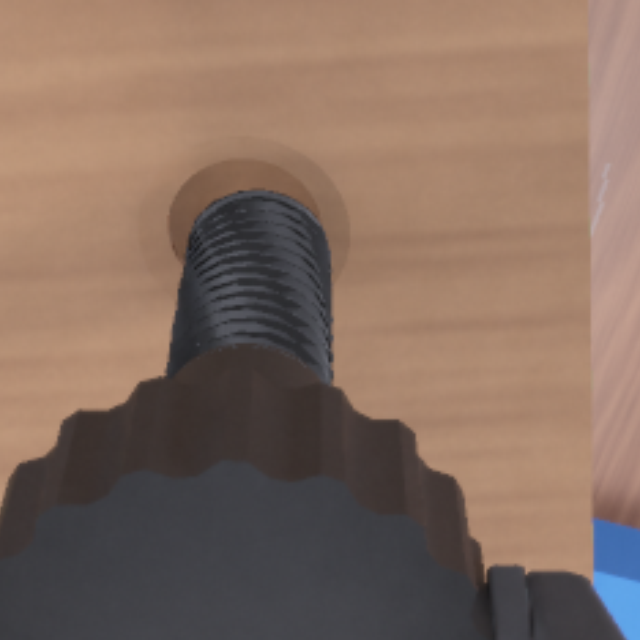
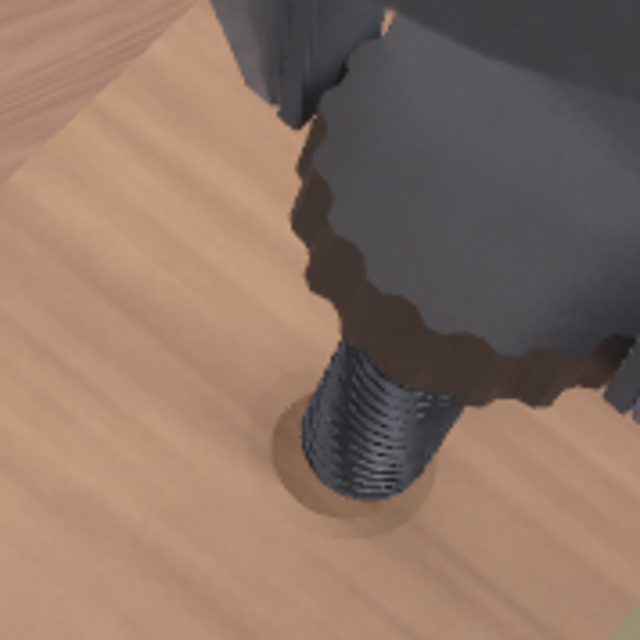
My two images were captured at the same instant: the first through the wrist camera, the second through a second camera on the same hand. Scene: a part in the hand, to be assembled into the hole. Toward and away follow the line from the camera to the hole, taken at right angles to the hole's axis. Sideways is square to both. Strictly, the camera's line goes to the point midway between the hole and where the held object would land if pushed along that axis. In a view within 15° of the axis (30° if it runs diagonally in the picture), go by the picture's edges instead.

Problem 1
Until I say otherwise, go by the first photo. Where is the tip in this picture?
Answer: (258, 251)
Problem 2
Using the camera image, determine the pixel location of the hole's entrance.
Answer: (244, 234)
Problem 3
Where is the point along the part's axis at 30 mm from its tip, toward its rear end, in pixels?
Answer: (240, 515)
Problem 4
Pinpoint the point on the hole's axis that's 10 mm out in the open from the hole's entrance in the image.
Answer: (232, 302)
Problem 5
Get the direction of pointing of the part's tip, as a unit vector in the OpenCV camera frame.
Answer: [-0.04, -0.46, 0.89]
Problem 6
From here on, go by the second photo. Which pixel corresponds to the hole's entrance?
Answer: (342, 449)
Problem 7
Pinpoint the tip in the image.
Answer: (363, 442)
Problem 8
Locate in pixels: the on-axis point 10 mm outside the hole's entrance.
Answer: (367, 394)
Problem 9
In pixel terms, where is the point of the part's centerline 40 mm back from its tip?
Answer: (507, 188)
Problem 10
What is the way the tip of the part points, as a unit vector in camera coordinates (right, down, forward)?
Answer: [-0.11, 0.44, 0.89]
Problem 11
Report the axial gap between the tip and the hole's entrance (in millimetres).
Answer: 3 mm
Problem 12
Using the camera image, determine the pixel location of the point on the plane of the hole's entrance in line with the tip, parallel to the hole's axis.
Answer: (355, 458)
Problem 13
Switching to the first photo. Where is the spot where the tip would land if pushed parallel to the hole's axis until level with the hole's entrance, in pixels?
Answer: (261, 232)
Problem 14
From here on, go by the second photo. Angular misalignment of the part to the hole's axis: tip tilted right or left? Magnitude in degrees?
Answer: left, 1.7 deg
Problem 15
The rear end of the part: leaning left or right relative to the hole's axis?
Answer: right
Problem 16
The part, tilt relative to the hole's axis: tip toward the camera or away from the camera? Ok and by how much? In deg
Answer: away, 1.0 deg
